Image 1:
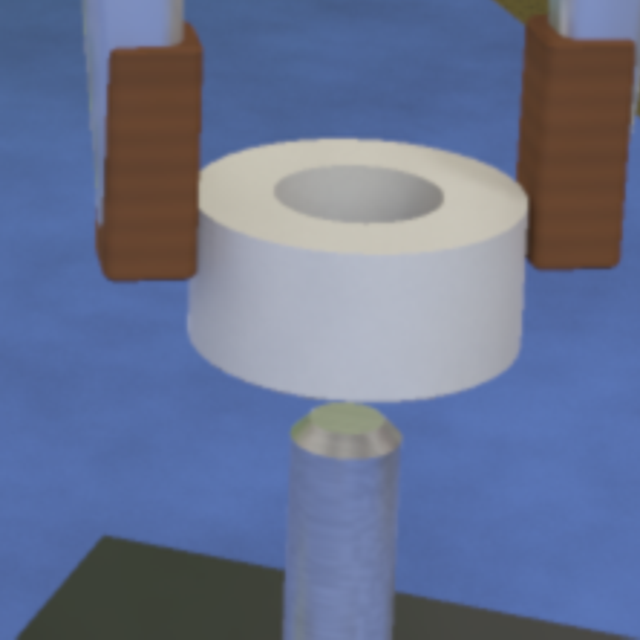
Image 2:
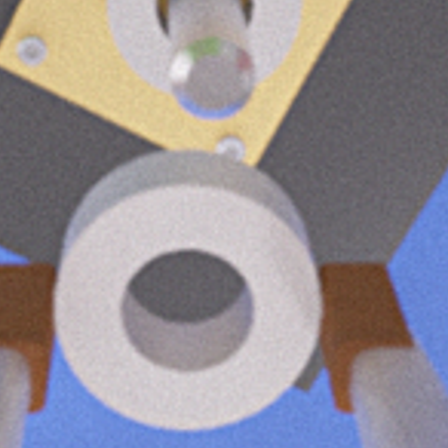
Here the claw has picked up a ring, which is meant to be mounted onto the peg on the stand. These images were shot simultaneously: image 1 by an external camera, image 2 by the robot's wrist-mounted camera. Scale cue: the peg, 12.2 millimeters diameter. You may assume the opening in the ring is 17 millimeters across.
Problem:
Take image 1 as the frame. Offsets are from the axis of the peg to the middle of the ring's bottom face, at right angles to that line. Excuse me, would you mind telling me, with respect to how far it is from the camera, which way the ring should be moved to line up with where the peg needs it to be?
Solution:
Farther from the camera
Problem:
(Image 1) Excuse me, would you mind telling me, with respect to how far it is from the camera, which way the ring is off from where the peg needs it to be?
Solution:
Too near the camera
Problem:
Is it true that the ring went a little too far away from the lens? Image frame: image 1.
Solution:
No
